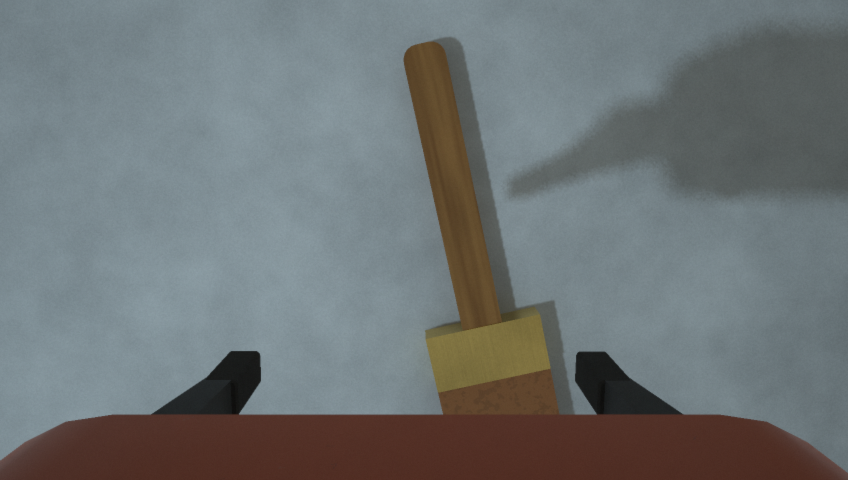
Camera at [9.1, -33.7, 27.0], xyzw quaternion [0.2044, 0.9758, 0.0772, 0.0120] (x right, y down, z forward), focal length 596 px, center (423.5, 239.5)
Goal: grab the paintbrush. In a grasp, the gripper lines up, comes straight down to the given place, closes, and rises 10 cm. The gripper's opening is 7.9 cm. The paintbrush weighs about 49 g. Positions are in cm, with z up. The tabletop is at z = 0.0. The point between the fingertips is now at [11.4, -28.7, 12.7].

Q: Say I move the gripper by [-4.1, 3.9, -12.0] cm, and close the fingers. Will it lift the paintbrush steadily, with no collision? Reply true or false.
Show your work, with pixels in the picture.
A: Open fingertips: [449, 310] and [622, 310]
Their height above the table: 0.7 cm
Way in: clear.
The fingers overlap it by 0.6 cm from their tips.
Width at the pads: 3.5 cm
Once gripped, the pads press on it about 5° from head-on.
Weight: about 49 g
Center of mass: [479, 315], 0.8 cm horizontally from the middle of where it's gripped
The pads can hold that.
Answer: true

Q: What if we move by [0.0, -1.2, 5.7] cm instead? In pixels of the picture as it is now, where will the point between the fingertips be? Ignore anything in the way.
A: [386, 435]

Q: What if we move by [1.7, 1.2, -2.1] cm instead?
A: [381, 396]

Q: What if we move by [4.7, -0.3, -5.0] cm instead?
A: [288, 356]

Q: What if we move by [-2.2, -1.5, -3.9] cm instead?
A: [463, 253]

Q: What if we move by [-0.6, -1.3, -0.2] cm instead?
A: [419, 311]

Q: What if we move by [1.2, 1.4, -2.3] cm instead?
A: [399, 396]

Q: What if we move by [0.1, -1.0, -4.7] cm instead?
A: [402, 291]
